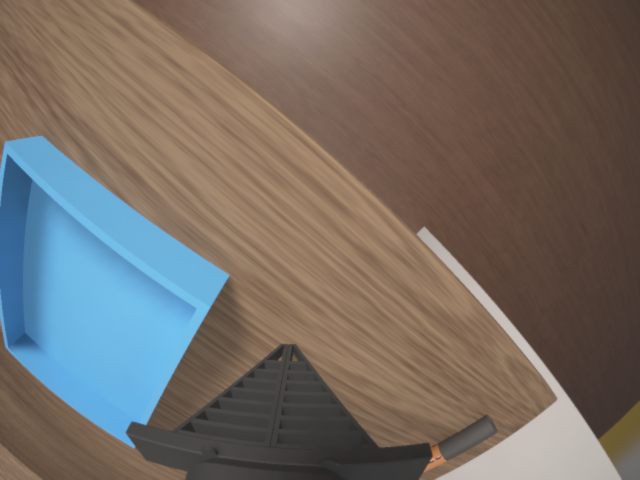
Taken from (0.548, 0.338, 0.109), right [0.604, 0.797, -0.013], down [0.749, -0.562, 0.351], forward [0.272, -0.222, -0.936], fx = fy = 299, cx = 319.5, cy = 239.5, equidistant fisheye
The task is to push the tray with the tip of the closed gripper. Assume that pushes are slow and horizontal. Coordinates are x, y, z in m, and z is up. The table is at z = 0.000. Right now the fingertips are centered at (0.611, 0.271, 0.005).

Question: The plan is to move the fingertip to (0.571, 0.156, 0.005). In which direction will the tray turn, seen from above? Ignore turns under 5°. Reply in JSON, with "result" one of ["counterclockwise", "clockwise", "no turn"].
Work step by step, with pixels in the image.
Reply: The push goes from (288, 347) to (114, 373).
In the image, it goes mostly left.
The center of mass is at (80, 320).
The push's line passes below the center of mass.
Pushing left, below the center of mass, turns it clockwise.
Answer: {"result": "clockwise"}

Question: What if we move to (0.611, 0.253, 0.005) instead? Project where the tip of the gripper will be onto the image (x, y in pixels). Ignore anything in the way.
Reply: (261, 362)
